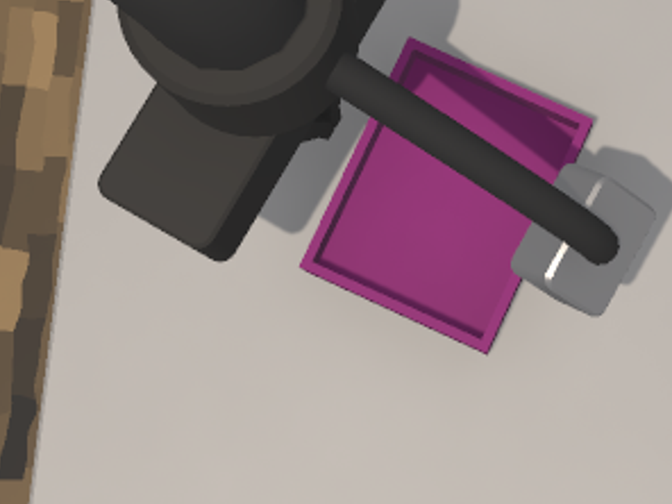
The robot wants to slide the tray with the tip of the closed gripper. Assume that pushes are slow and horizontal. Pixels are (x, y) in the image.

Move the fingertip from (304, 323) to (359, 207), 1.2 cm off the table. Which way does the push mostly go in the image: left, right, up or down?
up

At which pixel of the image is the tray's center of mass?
(448, 196)

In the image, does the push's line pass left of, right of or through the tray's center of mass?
Left of it

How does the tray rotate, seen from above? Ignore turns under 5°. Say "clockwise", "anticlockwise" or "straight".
clockwise
